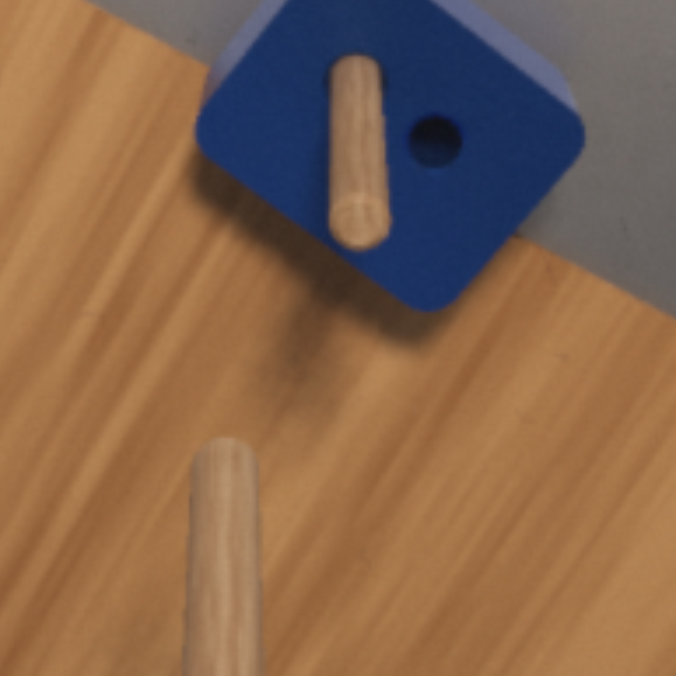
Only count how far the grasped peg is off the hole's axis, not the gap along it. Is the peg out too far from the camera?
Yes
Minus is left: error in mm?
-21.9 mm
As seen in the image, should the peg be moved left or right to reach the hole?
Right
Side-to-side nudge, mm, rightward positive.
21.9 mm
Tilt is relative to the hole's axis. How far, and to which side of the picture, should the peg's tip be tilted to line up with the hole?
2.6° to the right
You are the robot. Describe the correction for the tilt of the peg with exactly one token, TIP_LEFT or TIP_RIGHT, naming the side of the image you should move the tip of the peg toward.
TIP_RIGHT
